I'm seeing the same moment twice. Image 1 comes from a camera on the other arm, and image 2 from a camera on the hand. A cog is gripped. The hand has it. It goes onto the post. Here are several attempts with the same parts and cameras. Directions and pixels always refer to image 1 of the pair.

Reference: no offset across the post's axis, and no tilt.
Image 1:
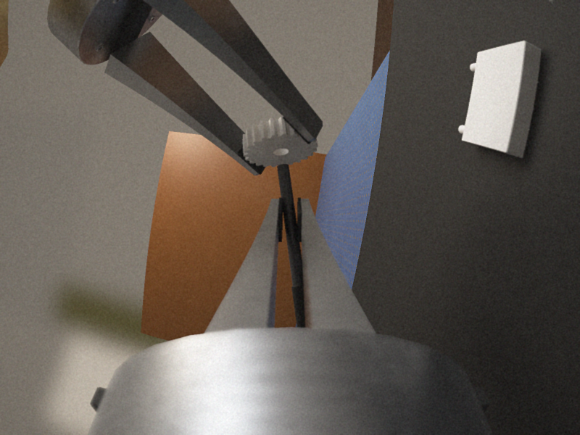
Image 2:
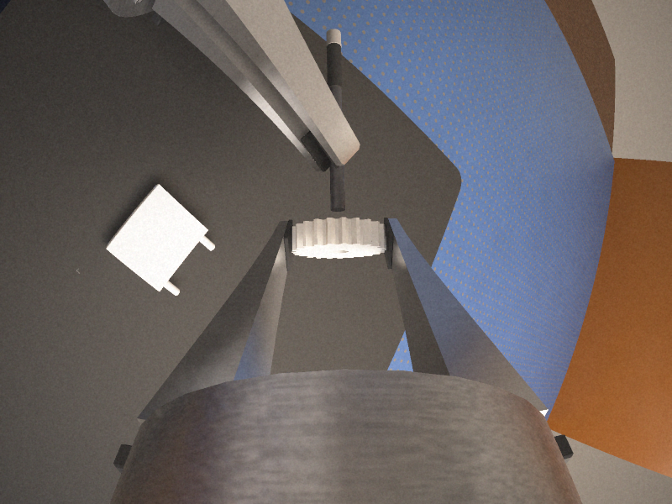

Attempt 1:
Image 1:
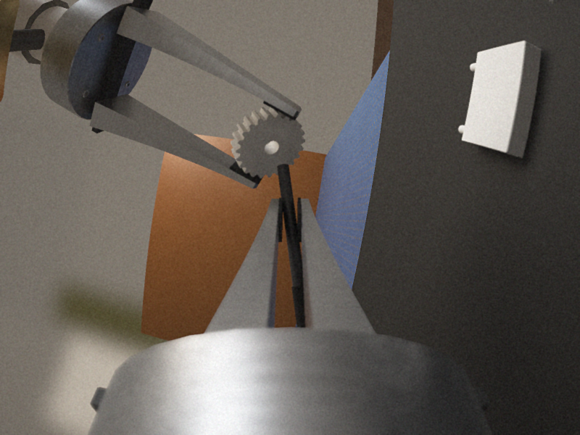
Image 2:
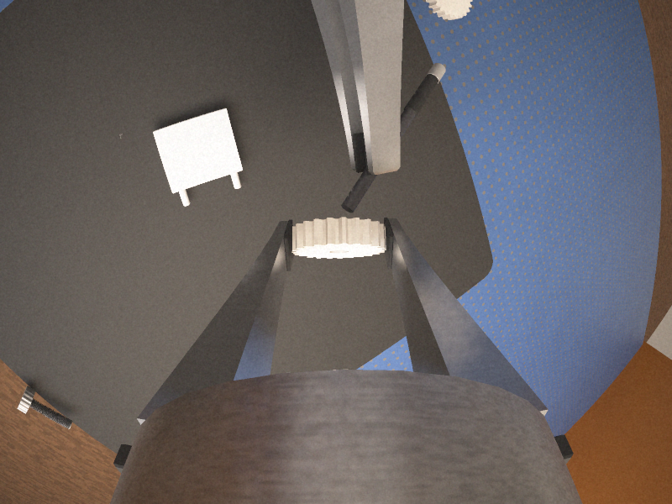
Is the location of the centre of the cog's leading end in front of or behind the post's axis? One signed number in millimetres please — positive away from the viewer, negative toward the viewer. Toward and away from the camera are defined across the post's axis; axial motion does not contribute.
-1
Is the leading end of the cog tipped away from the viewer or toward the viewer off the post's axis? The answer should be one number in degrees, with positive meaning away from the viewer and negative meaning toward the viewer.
-28.2

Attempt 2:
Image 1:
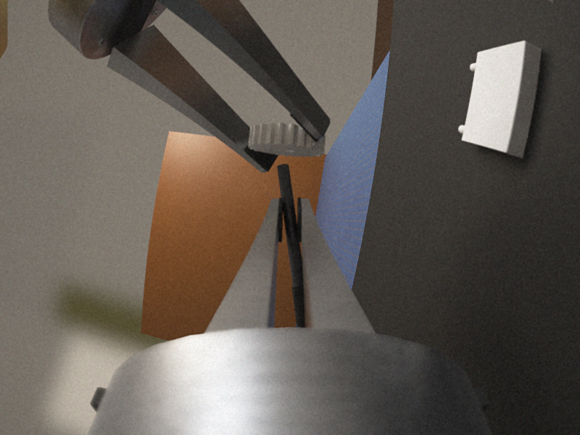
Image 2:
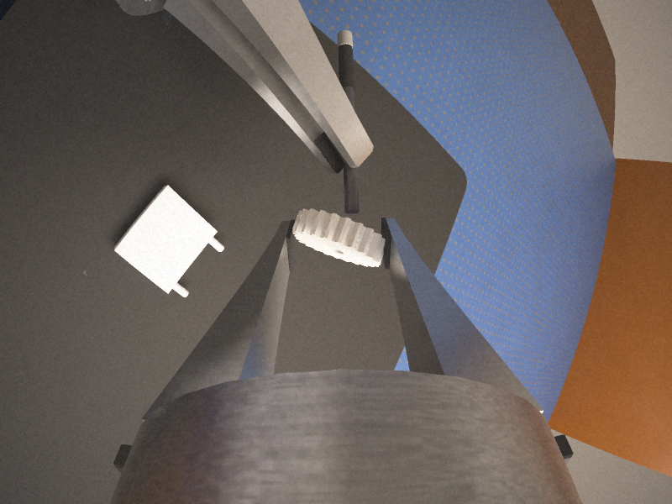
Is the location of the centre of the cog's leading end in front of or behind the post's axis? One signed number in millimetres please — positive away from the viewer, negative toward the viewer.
-3
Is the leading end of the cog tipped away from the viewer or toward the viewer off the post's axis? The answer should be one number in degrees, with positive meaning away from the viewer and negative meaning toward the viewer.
16.5

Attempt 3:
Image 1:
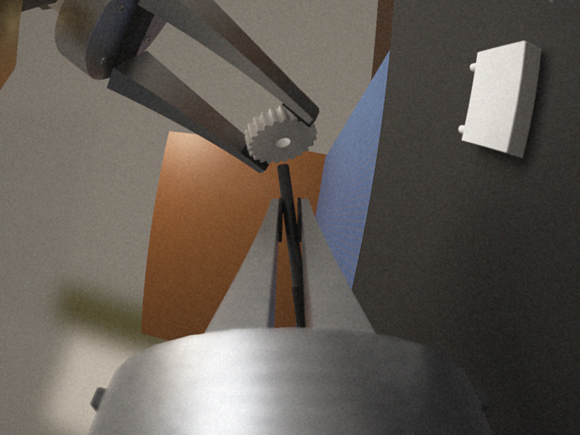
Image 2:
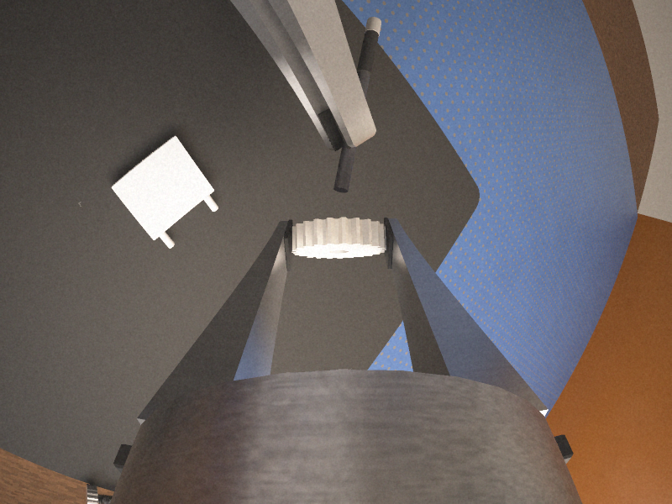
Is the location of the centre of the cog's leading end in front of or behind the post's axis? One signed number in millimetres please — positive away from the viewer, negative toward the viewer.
4
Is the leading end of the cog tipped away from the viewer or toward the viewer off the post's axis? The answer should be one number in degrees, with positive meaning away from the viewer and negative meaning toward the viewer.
-8.9

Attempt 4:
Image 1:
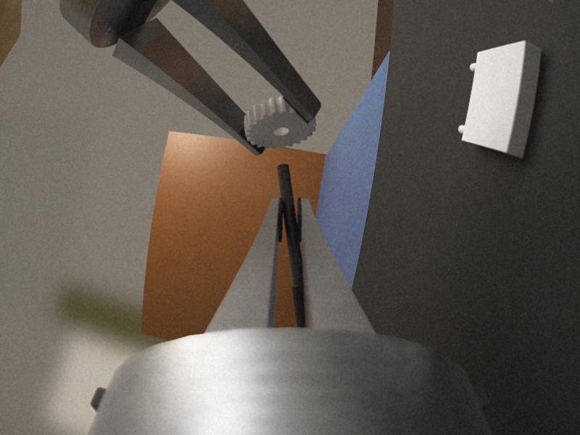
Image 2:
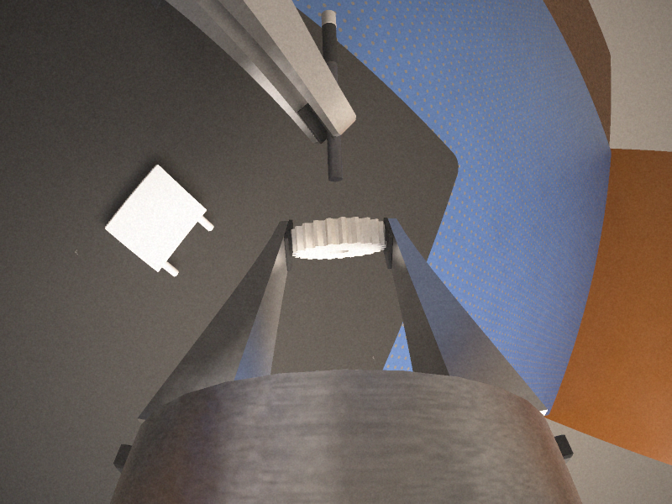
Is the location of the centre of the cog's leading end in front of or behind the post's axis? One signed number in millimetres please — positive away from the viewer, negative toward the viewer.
2
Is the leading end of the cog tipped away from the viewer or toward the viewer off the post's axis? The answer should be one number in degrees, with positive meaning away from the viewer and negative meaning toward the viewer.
-1.9

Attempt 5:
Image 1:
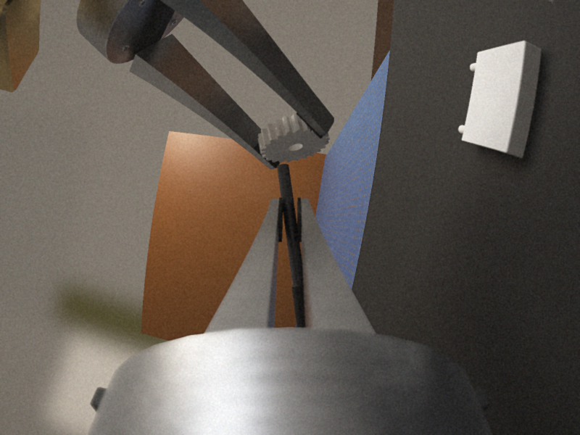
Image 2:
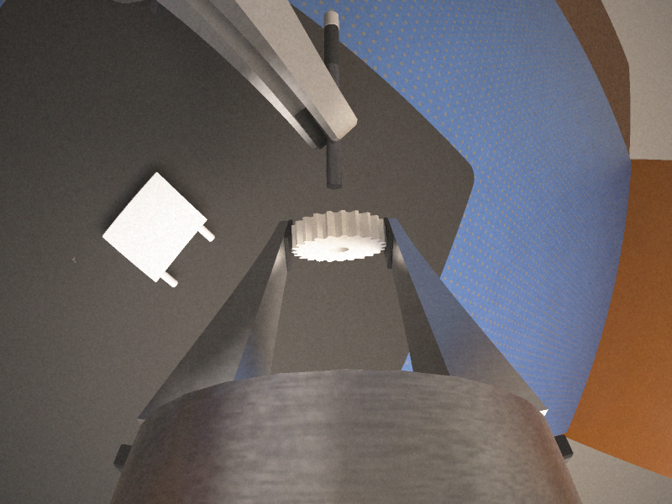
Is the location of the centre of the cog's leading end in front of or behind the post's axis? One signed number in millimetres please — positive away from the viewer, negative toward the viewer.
9
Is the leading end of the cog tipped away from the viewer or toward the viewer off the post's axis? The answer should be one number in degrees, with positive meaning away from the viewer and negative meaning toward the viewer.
0.9
